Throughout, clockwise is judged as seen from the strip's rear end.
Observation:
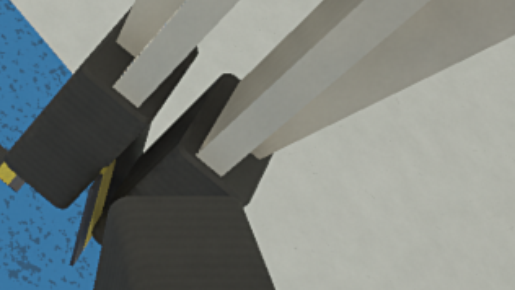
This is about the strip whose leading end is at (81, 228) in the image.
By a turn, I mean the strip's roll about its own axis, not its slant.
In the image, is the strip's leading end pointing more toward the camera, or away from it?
Toward
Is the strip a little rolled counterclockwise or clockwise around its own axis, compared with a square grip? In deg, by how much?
Clockwise, 24 deg
